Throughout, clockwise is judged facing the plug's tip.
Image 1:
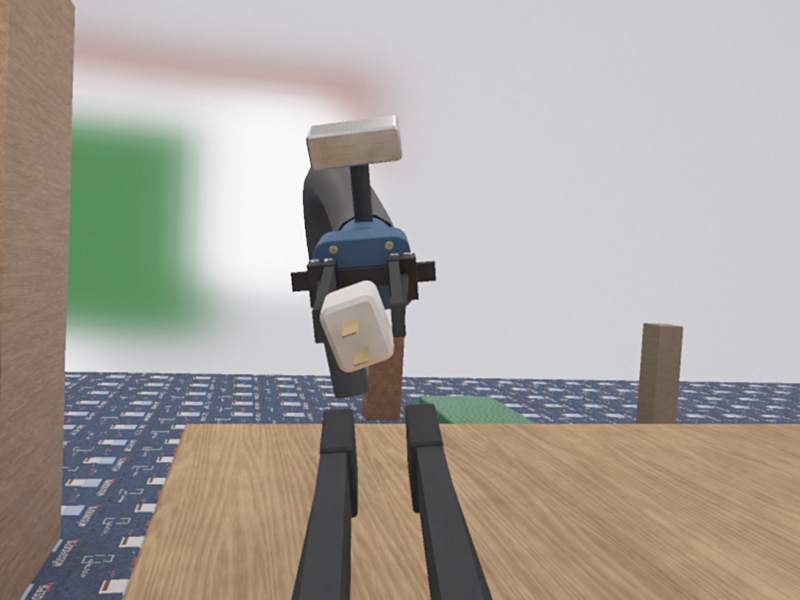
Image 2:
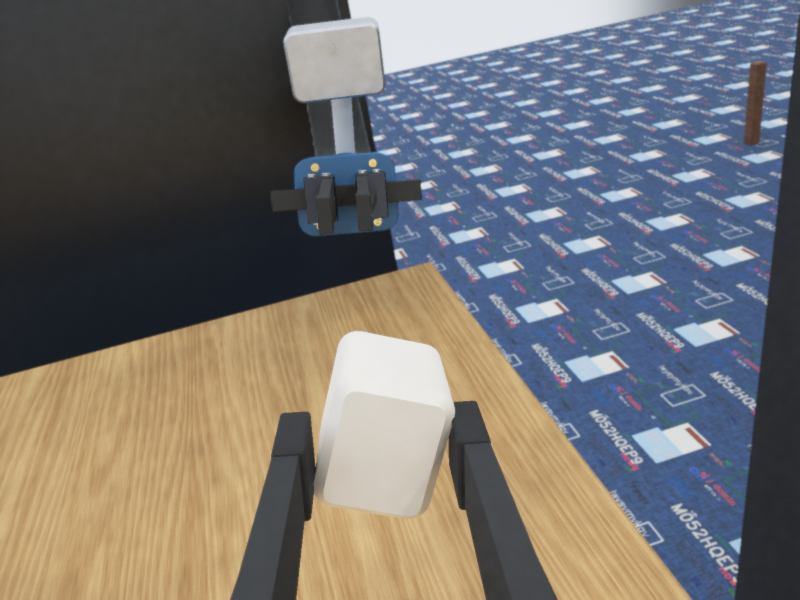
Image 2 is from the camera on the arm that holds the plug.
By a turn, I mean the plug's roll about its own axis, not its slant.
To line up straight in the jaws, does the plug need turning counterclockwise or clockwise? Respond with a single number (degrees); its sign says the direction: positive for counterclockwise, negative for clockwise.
-16
